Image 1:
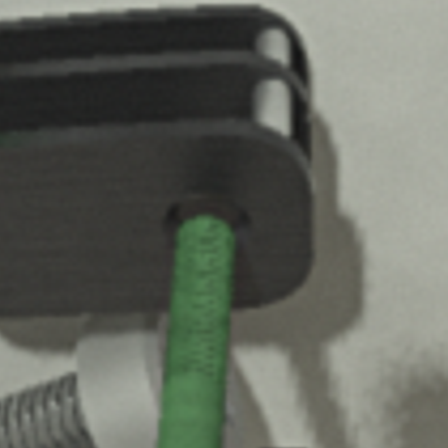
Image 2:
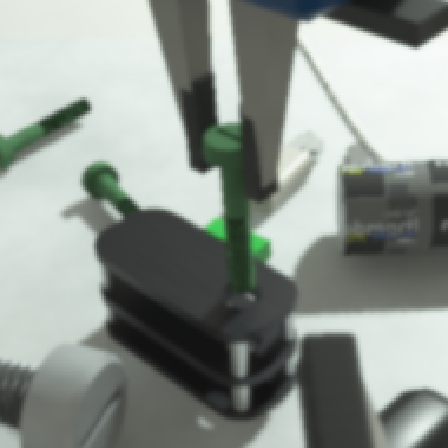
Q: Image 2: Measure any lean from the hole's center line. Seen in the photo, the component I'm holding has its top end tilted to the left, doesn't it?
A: Yes
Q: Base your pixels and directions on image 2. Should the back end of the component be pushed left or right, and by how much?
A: Right, 1.6°
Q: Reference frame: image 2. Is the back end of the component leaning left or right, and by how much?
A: Left, 1.6°
